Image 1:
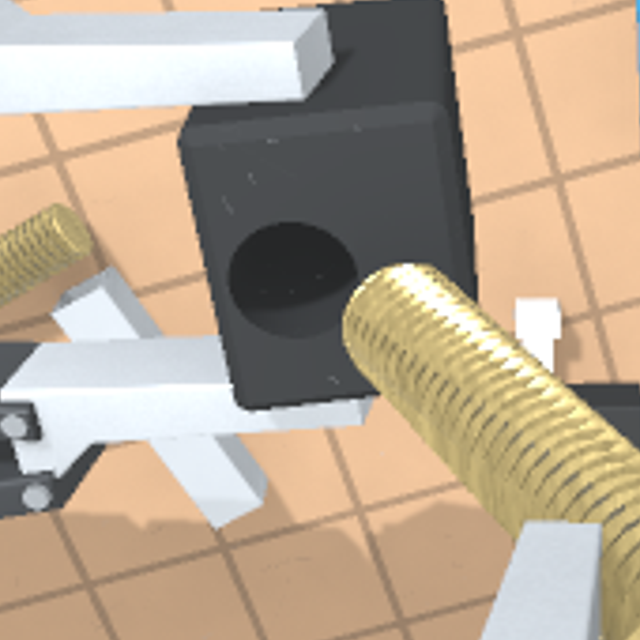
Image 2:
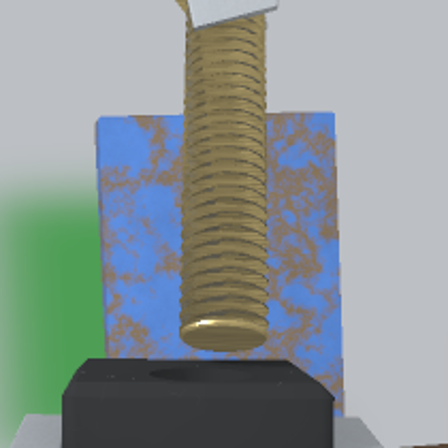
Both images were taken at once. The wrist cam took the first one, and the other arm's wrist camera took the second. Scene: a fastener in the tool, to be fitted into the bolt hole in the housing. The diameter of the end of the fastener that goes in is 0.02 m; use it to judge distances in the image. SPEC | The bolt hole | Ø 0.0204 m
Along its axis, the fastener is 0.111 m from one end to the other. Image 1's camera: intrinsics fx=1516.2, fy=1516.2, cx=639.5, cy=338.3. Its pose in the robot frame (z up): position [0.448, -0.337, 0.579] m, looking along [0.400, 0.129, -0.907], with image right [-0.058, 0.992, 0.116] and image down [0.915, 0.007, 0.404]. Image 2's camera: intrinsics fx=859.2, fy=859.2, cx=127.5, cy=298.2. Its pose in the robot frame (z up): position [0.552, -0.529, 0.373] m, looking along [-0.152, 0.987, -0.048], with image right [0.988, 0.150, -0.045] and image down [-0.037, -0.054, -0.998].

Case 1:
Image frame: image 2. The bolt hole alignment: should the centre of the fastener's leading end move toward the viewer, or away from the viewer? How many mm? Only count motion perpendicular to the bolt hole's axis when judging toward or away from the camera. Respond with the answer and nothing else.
toward, 16 mm
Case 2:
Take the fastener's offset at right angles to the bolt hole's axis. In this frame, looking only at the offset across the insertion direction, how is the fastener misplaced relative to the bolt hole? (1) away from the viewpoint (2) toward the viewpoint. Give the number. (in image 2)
1
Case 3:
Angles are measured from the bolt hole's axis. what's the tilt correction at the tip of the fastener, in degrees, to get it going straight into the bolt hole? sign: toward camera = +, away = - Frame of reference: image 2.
-24°
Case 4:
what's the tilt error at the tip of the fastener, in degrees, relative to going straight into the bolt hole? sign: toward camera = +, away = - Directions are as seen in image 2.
+24°
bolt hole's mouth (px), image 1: [293, 281]
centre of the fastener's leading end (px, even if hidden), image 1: [398, 318]
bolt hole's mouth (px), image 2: [200, 374]
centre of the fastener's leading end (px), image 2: [223, 339]
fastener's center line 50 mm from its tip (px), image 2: [224, 137]
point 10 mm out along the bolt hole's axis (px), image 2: [201, 323]
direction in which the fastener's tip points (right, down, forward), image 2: [-0.04, 0.93, -0.35]
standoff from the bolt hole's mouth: 5 mm
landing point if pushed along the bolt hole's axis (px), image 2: [223, 364]
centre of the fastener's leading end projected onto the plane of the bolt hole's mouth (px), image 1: [399, 303]
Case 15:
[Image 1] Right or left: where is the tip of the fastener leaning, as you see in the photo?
left
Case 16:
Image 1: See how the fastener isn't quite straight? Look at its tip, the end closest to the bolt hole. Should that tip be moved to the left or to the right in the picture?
Right
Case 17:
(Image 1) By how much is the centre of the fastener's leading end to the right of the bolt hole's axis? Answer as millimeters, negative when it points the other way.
17
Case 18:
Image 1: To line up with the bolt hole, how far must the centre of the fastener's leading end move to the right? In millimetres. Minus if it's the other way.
-17
